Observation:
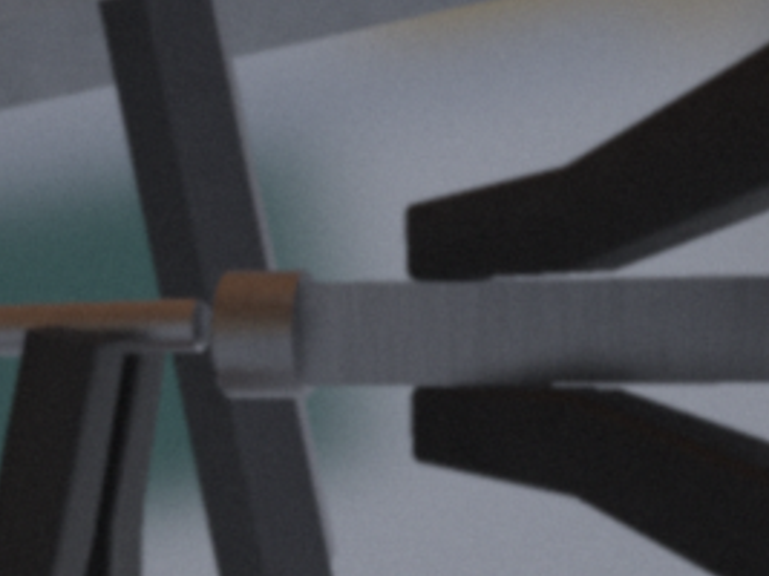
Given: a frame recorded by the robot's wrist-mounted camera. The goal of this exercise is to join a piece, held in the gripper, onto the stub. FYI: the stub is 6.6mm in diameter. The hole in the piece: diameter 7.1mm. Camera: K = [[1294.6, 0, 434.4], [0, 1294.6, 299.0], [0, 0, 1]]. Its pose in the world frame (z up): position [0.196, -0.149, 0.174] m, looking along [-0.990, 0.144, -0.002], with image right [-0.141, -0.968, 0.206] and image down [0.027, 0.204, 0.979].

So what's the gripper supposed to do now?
Move the piece 1.3 mm up in the image. Then slide it straight on.
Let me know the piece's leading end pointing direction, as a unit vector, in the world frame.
[0.00, 0.98, -0.19]
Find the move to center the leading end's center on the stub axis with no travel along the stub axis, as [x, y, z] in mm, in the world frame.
[-0.1, -0.2, -1.3]
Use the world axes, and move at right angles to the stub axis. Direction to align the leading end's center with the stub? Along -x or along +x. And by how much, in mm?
-x, 0.1 mm
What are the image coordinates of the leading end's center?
(229, 334)
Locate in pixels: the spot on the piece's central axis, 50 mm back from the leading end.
(632, 329)
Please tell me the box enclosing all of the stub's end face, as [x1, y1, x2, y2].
[201, 306, 213, 342]
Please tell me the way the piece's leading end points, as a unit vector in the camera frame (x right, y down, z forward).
[-0.99, 0.01, 0.14]
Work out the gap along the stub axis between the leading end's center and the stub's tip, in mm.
2.8 mm
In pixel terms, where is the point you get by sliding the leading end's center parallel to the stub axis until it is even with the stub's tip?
(207, 334)
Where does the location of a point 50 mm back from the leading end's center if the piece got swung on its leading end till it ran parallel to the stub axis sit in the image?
(632, 322)
